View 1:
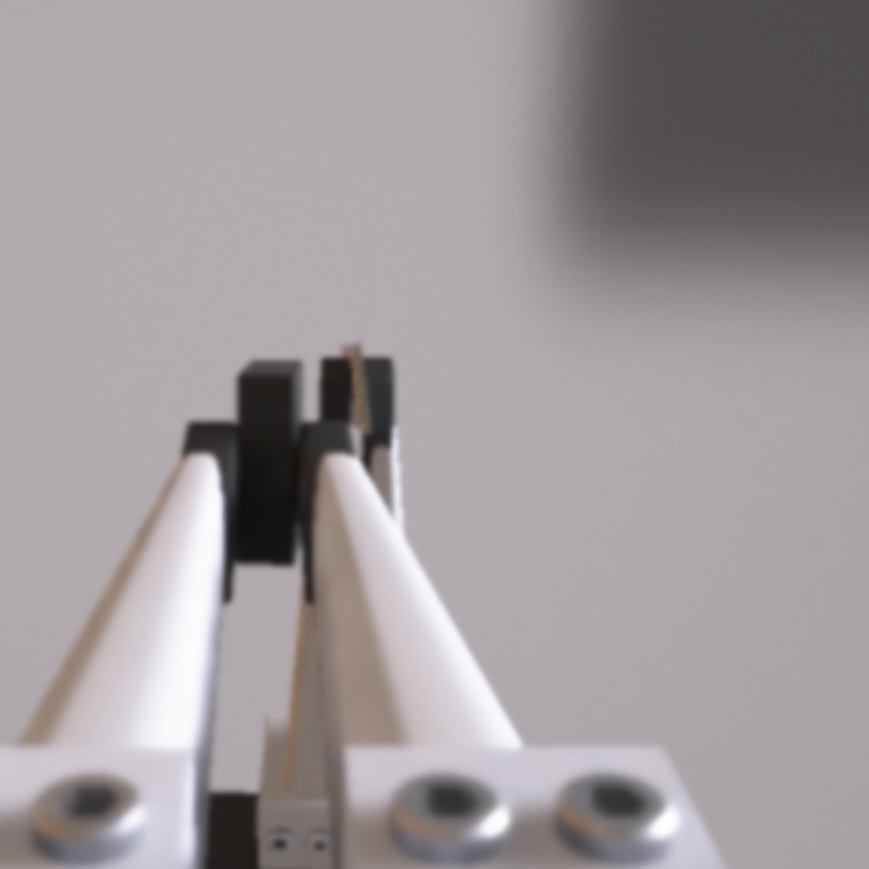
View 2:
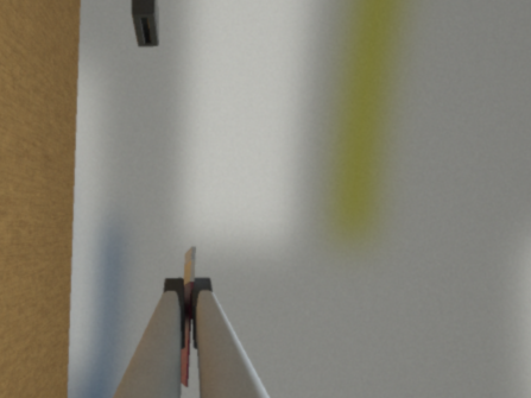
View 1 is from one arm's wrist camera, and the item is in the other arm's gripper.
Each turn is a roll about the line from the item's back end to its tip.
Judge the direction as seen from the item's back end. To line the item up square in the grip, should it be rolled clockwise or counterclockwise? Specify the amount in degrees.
7 degrees counterclockwise
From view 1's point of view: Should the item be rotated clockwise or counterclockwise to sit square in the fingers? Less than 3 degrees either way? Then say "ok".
clockwise
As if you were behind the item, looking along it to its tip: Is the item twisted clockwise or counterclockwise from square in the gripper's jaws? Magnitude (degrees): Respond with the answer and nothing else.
7 degrees clockwise
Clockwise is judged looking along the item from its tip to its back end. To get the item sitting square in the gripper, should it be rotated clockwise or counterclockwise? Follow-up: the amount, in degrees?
7 degrees clockwise
